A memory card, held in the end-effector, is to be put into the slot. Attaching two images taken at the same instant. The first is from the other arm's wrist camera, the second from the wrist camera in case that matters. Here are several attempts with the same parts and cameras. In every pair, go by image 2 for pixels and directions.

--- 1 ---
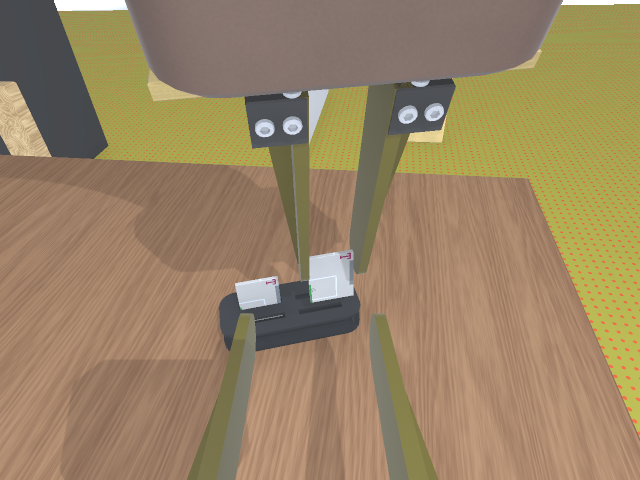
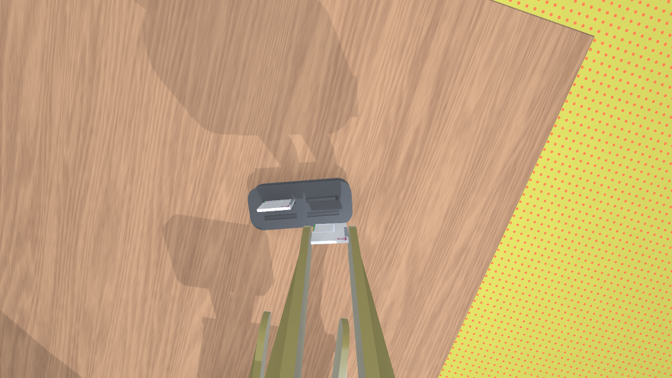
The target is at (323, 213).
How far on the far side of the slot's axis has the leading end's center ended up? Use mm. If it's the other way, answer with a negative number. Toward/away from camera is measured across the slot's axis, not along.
4.5
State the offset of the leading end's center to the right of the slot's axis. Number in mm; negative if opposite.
6.0
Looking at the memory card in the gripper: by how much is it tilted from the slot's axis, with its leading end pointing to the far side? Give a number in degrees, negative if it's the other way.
0
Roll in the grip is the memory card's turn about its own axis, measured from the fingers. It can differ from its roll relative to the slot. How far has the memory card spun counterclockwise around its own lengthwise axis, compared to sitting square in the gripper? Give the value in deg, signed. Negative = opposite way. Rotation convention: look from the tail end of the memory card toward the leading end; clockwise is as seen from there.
3
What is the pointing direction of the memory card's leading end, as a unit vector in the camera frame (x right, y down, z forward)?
[0.02, -0.20, 0.98]

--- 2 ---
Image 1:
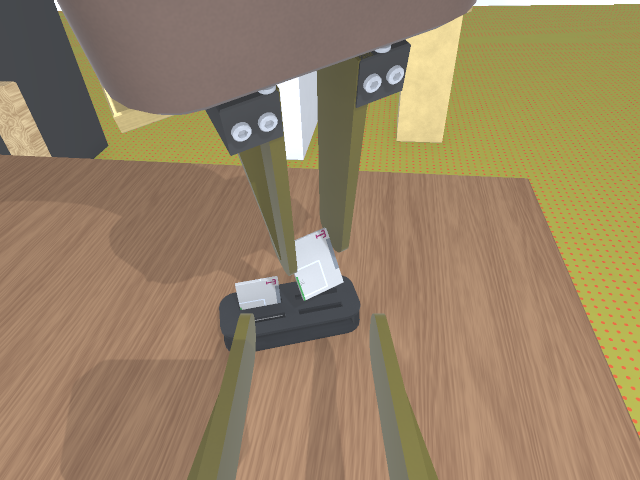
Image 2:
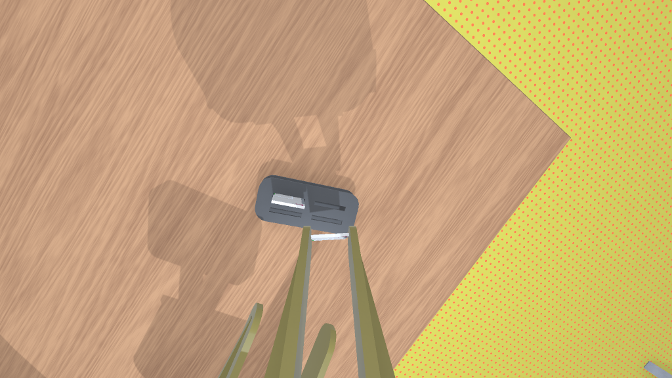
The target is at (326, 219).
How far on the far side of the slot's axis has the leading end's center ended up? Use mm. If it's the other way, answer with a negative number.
6.5
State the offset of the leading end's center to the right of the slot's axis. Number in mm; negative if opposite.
-3.5
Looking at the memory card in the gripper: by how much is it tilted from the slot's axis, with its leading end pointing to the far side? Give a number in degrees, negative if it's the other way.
26
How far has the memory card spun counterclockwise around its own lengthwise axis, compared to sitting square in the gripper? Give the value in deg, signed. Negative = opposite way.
3
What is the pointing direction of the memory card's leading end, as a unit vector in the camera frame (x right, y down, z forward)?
[-0.03, 0.25, 0.97]

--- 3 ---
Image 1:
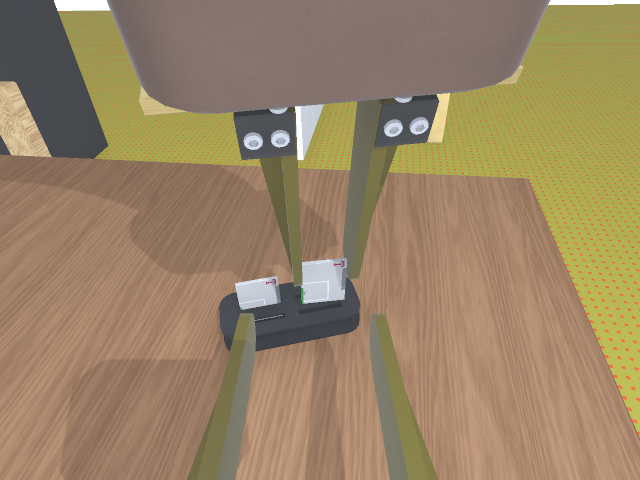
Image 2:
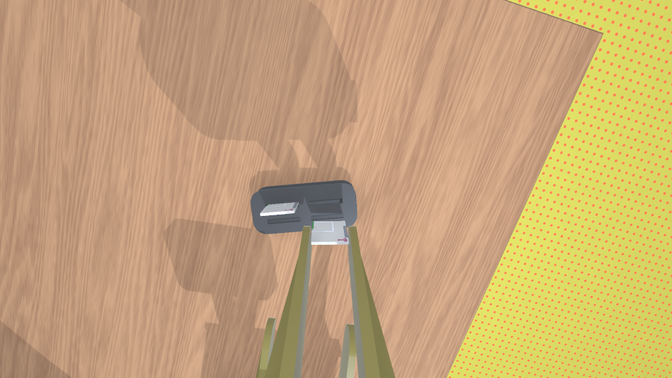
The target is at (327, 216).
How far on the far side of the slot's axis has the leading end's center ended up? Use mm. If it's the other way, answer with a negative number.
1.6
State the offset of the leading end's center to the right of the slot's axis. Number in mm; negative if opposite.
1.4
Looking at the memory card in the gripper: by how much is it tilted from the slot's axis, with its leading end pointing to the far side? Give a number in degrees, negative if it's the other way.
-5
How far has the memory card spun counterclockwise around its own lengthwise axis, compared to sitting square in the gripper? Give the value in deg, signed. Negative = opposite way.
0
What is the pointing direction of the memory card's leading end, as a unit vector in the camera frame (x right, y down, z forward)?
[-0.02, -0.28, 0.96]
